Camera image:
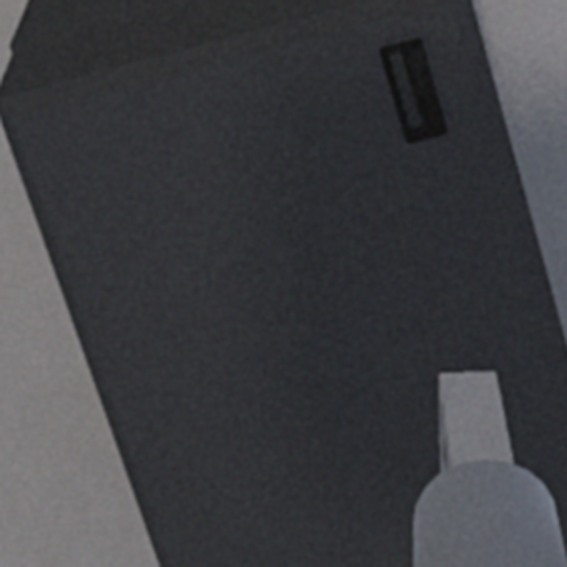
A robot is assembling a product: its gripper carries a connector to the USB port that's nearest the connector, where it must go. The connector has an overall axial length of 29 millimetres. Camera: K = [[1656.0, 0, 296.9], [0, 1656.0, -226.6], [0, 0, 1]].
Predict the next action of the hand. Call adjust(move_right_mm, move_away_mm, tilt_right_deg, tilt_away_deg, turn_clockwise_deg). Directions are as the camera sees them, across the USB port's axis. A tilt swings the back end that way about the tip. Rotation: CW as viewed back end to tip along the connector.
adjust(0.1, -0.4, 0, 1, -14)
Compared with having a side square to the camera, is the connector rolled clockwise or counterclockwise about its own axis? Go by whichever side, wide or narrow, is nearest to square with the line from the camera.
clockwise
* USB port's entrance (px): [413, 91]
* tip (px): [468, 438]
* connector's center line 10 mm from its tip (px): [481, 523]
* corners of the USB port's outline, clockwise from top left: [377, 47], [421, 36], [448, 133], [406, 144]
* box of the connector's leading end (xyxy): [438, 369, 497, 506]
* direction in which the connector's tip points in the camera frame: [0.00, -0.22, 0.97]
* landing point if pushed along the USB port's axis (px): [413, 94]
